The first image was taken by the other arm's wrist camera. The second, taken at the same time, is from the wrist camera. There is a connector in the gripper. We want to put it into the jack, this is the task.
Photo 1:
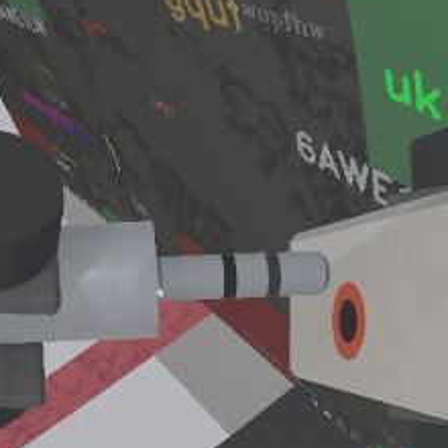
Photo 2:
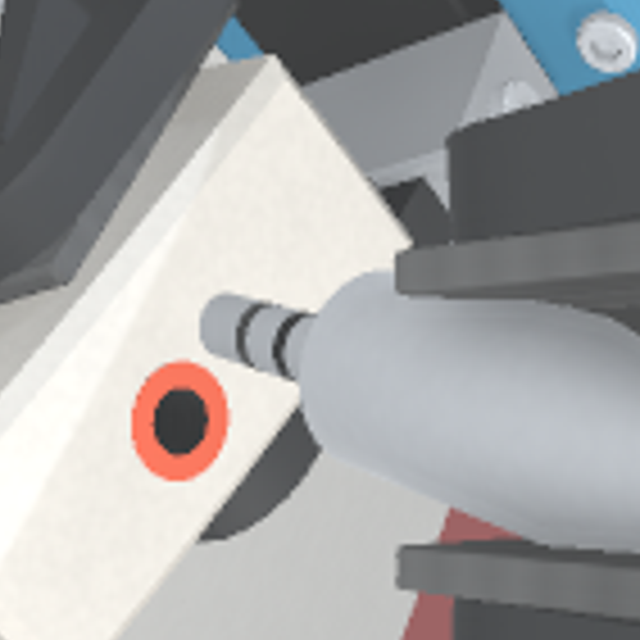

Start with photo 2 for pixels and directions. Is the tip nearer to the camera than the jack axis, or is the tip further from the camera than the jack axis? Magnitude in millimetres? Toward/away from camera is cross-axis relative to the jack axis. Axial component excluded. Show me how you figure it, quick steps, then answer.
Photo 2: tip at (220,323), jack at (180,421)
Photo 1: tip at (325,272), jack at (348,321)
Let g be the gap along the axis, d the offset away from photo 2's camera, and s the offset downward in photo 2
s ≈ -5.6 mm
In photo 2 it looks 1.4 mm out along the axis: 0.57 g + 0.82 d + 0.05 s = 1.4
In photo 1 it looks 1.8 mm out along the axis: 0.9 g - 0.26 d + 0.35 s = 1.8
Solving: g = 4.0 mm, d = -0.7 mm
=> nearer, 0.7 mm
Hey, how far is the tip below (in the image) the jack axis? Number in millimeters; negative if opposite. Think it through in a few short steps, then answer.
Tip at (220,323), jack at (180,421)
Gap along the axis ≈ 4.0 mm
Pushed straight in, it lands at (180,321)
Its miss has a component of 99.3 px toward the top of the picture
Scale that way ≈ 17.83 px/mm
Offset = 99.3 / 17.83 = 5.6 mm
=> -5.6
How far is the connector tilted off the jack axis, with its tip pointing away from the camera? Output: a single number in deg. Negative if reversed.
2
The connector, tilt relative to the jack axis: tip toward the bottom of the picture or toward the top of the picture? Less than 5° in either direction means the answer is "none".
up
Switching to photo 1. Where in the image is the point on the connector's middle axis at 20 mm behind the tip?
(79,282)
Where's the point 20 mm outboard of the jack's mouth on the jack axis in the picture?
(124,322)
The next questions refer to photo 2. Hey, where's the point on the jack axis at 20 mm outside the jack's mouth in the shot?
(418,460)
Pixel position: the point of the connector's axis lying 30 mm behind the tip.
(622,446)
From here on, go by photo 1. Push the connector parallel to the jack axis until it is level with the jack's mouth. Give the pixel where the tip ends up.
(368,273)
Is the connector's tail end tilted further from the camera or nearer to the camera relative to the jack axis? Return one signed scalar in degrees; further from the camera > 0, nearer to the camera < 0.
7
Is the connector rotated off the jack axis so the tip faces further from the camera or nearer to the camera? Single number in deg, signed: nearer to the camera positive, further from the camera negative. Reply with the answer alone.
7
